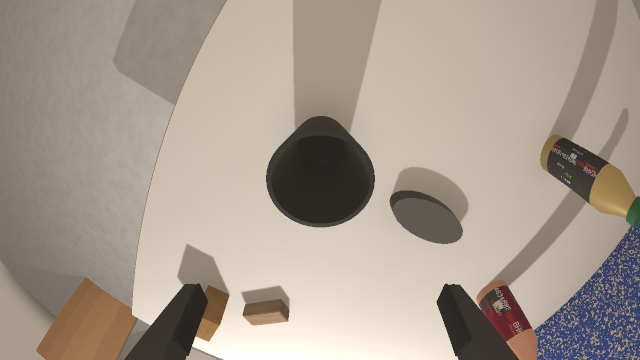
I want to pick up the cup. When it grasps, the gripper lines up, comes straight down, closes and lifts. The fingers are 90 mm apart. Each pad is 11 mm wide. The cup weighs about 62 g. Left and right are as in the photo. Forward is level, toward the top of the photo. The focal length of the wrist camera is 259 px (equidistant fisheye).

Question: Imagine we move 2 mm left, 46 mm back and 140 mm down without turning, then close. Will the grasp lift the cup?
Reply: No

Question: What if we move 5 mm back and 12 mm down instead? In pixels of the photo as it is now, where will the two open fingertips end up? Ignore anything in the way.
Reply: [216, 278] and [428, 278]

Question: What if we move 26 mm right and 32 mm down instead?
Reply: [280, 243] and [464, 237]

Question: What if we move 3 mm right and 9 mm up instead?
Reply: [203, 310] and [453, 309]

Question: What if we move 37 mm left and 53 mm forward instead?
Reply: [83, 167] and [356, 162]
